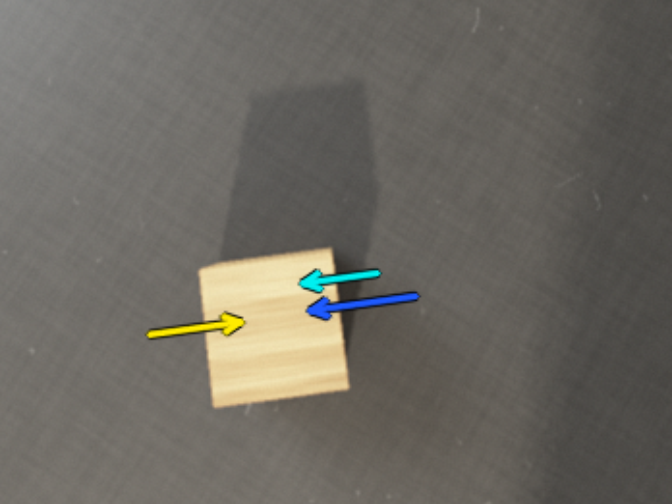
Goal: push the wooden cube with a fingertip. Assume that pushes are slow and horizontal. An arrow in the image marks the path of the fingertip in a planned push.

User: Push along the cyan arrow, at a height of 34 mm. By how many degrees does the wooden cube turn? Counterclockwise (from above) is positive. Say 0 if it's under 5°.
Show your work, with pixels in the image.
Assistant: The push goes from (377, 273) to (303, 283).
In the image, it goes mostly left.
The center of mass is at (277, 320).
The push's line passes above the center of mass.
Pushing left, above the center of mass, turns it counterclockwise.
Answer: 15
